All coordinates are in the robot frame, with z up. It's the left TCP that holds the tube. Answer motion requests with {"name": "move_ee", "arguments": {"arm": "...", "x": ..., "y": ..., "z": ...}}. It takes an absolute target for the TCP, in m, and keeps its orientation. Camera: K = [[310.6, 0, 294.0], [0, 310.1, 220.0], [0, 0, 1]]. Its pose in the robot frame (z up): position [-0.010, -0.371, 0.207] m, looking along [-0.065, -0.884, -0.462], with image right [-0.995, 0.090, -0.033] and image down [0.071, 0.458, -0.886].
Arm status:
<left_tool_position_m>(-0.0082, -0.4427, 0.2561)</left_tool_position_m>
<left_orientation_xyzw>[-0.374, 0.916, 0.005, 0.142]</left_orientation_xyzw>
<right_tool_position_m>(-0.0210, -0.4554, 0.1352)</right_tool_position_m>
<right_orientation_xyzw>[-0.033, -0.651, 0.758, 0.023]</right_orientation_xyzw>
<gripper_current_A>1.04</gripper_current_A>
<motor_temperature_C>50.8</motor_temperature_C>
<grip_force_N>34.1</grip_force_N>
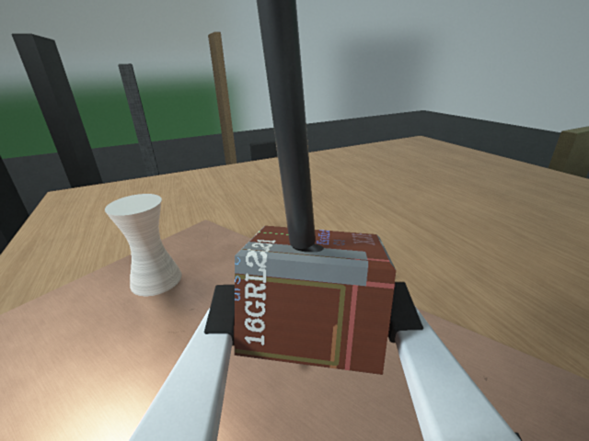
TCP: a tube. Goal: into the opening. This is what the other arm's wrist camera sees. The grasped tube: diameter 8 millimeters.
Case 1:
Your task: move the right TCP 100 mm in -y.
{"name": "move_ee", "arguments": {"arm": "right", "x": -0.0210, "y": -0.5554, "z": 0.1352}}
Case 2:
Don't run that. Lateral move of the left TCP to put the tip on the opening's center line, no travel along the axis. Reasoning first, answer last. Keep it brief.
Now at (-0.0082, -0.4427, 0.2561)
Move by (-0.0016, 0.0014, 0.0002)
x: -0.0082 - 0.0016 = -0.0098
y: -0.4427 + 0.0014 = -0.4413
z: 0.2561 + 0.0002 = 0.2563
So: {"name": "move_ee", "arguments": {"arm": "left", "x": -0.0098, "y": -0.4413, "z": 0.2563}}
